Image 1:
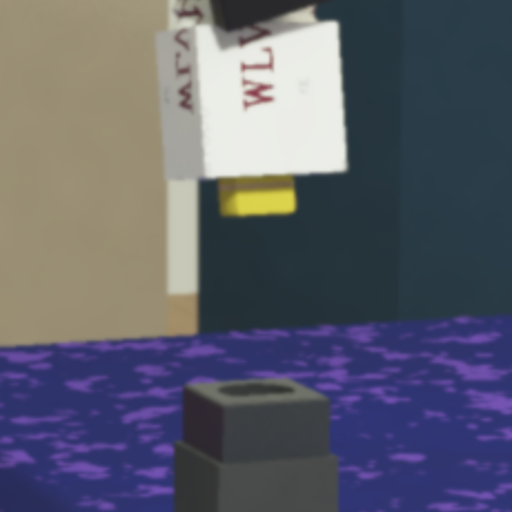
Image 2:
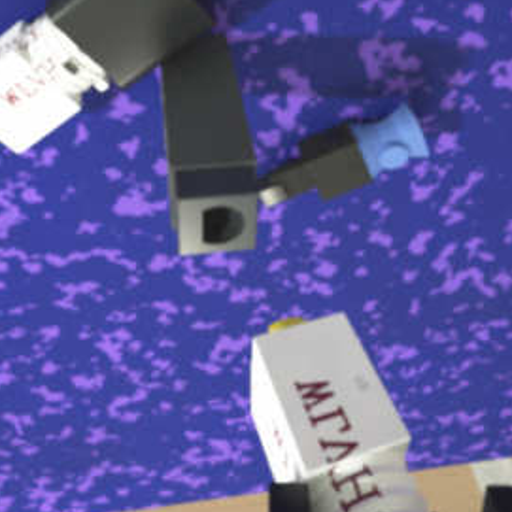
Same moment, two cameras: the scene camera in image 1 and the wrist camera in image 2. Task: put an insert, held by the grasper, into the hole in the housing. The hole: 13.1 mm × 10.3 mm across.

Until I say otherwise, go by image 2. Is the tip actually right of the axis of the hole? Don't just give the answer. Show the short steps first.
Tip at (283, 336), hole at (218, 225)
Gap along the axis ≈ 28.5 mm
Pushed straight in, it lands at (260, 234)
Its miss has a component of 40.5 px right
Scale that way ≈ 4.16 px/mm
Offset = 40.5 / 4.16 = 9.7 mm
=> yes
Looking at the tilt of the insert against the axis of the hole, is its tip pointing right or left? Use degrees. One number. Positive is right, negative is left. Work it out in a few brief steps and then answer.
Tip at (283, 336)
30 mm back along its center line: (346, 481)
If it were straight, that would be at (318, 488)
The difference has a component of 29.8 px right
At about 5.82 px/mm, that's 29.8 / 5.82 = 5.1 mm
Its tail end leans asin(5.1 / 30) = 10° that way, so its tip points left
=> -10
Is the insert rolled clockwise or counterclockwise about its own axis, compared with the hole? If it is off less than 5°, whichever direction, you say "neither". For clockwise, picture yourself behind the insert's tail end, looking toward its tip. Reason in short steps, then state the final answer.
Across its tip, its midline runs from (262, 342) to (304, 330)
Matched to the hole, that would run from (262, 342) to (304, 331)
So it's rolled about 2° counterclockwise
=> neither
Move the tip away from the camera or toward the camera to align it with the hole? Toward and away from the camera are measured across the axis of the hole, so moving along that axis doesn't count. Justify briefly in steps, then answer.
Image 2: tip at (283, 336), hole at (218, 225)
Image 1: tip at (258, 213), hole at (256, 390)
Let g be the gap along the axis, d the offset away from image 2's camera, and s the offset to the right in image 2
s ≈ 9.8 mm
In image 2 it looks 24.5 mm out along the axis: 0.73 g + 0.68 d - 0.03 s = 24.5
In image 1 it looks 0.1 mm across the axis (right is positive): 0.86 d - 0.51 s = 0.1
Solving: g = 28.4 mm, d = 5.9 mm
=> toward
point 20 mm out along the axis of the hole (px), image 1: (257, 274)
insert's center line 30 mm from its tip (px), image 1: (246, 37)
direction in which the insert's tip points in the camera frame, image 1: [0.06, 1.00, 0.06]
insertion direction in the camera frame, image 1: [-0.04, 0.98, 0.20]
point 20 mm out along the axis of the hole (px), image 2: (228, 294)
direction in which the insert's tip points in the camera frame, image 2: [-0.29, -0.55, 0.78]
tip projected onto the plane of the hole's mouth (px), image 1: (256, 377)
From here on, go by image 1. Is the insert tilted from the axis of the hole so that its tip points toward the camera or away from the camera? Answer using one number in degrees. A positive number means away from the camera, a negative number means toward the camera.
-9
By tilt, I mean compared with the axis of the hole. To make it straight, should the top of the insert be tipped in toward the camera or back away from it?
It should be tipped 9 degrees in toward the camera.
